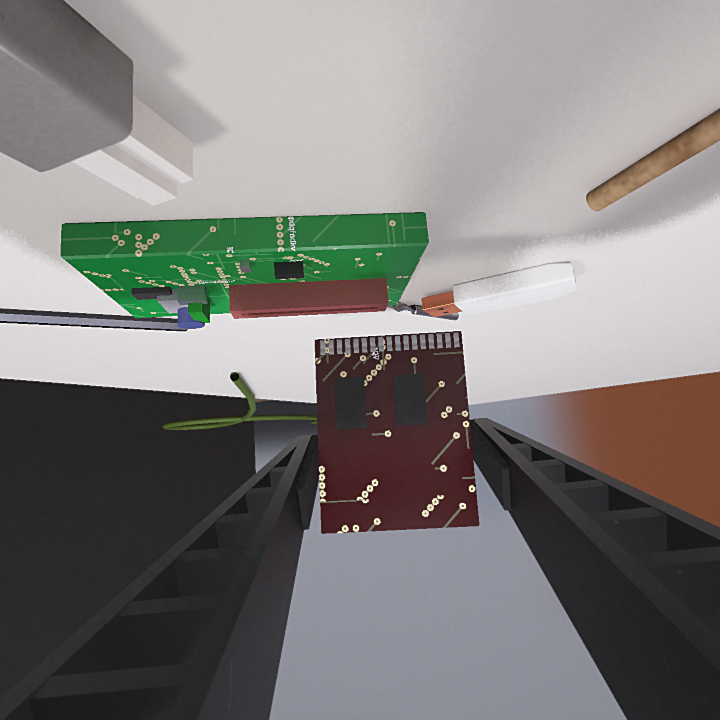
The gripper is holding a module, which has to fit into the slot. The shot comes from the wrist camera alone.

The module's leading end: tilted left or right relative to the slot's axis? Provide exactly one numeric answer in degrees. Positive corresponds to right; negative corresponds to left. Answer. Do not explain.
+2

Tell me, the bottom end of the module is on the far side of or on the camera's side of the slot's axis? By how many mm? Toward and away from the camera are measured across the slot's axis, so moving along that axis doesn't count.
10.0 mm to the camera's side

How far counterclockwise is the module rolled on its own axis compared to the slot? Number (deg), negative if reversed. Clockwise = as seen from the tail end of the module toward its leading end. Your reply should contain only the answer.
+7

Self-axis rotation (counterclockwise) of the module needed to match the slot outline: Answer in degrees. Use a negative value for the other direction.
-7
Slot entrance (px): (310, 311)
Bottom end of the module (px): (387, 335)
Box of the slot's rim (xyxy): [241, 306, 377, 315]
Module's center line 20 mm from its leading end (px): (392, 418)
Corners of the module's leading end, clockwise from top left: (314, 339), (461, 330), (460, 332), (315, 340)
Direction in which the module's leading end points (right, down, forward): [-0.05, -0.98, 0.19]
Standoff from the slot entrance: 10.6 mm
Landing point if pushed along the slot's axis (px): (383, 293)
